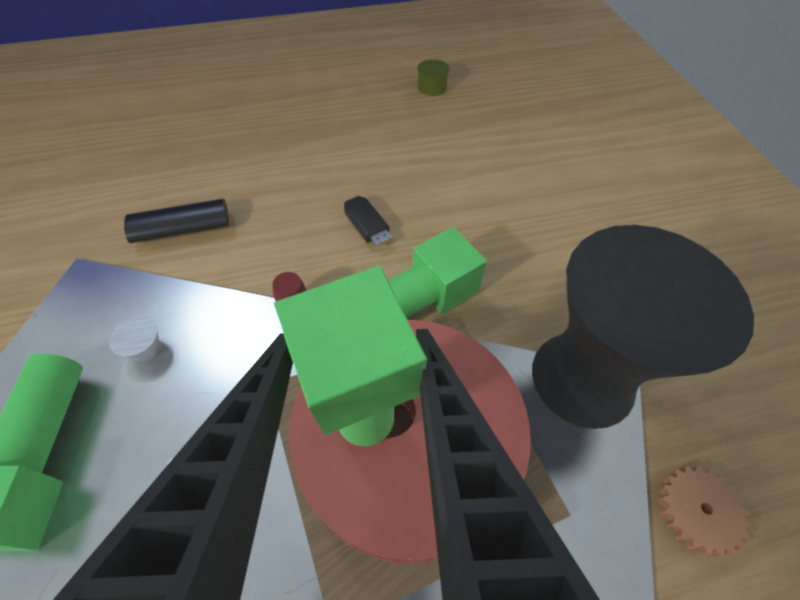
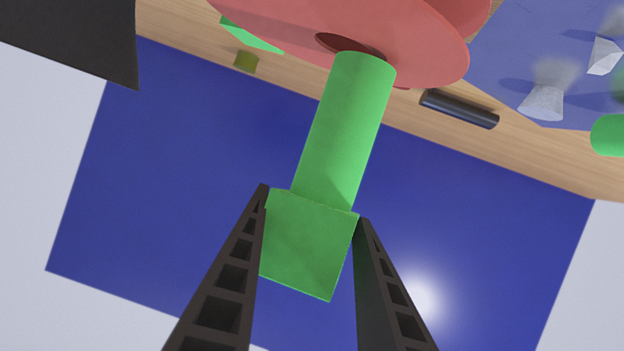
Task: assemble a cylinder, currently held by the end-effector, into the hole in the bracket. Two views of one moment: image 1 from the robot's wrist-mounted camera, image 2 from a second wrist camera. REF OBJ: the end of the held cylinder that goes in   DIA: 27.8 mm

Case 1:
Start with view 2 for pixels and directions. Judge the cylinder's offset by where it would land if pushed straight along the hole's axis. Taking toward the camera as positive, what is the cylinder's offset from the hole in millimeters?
2.5 mm

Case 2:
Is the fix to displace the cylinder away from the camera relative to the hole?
Yes

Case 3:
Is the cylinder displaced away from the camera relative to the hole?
No

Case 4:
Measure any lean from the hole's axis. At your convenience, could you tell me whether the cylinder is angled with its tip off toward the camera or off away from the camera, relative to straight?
Away

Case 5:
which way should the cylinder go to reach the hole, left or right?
left
